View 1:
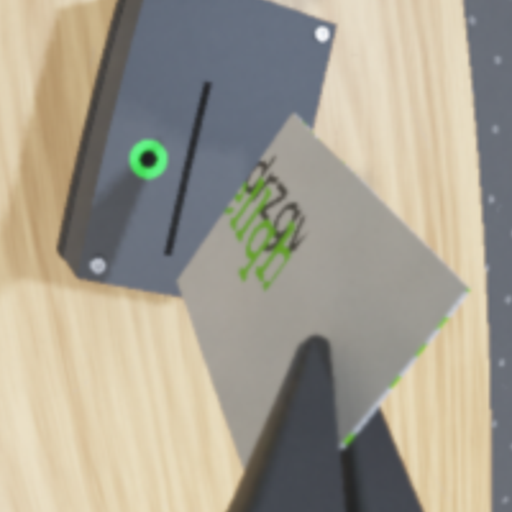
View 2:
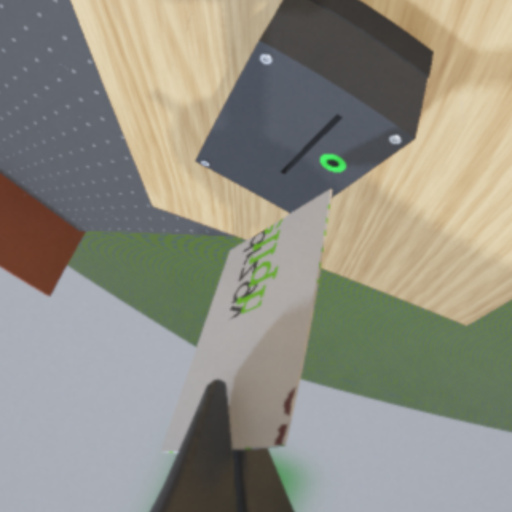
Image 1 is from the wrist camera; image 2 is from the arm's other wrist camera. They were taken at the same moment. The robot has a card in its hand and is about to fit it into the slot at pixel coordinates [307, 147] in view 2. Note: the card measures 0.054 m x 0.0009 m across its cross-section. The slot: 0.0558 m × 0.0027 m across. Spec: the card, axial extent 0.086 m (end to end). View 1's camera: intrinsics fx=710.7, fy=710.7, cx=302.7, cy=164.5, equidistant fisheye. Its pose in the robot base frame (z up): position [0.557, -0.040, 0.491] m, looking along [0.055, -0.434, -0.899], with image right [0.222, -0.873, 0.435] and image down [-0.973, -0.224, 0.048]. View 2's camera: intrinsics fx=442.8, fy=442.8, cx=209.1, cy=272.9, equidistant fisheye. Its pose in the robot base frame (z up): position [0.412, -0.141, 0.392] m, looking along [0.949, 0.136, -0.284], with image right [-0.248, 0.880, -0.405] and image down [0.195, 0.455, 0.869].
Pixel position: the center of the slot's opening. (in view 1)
(187,168)

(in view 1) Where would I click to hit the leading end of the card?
(234,199)

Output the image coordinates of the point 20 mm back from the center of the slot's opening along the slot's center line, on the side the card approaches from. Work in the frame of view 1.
(207,172)

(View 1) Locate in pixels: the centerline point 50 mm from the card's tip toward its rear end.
(293,303)

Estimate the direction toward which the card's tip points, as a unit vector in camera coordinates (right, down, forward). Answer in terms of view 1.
[-0.32, -0.36, 0.88]

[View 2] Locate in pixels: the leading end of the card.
(276,223)

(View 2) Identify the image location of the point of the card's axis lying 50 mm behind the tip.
(244,338)

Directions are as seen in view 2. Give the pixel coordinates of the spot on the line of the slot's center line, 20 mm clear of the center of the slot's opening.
(292,184)

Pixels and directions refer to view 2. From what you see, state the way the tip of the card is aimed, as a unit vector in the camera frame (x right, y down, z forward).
[0.28, -0.76, 0.58]

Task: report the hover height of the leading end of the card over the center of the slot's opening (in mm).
41.8 mm

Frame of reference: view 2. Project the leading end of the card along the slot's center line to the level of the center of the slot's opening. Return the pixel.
(310,139)

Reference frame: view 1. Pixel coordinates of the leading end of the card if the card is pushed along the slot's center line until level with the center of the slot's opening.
(187,187)

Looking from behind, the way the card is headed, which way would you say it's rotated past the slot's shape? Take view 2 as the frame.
Clockwise.

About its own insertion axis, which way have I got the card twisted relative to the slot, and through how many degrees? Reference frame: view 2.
Clockwise, through 15 degrees.

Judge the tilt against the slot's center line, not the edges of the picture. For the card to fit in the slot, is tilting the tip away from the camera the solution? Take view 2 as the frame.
No

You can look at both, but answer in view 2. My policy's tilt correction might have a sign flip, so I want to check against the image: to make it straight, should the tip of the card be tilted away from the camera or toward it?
The tip should be tilted toward the camera.

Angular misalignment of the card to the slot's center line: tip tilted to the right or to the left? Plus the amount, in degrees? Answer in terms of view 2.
left, 6 degrees

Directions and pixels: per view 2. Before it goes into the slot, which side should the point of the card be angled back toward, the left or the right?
It should be angled back toward the right.

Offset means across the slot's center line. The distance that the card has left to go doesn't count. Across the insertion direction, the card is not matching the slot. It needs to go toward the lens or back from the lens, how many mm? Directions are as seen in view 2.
Back from the lens, 5.9 mm.

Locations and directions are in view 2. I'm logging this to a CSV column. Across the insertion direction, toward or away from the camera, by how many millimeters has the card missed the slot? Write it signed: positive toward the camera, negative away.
5.9
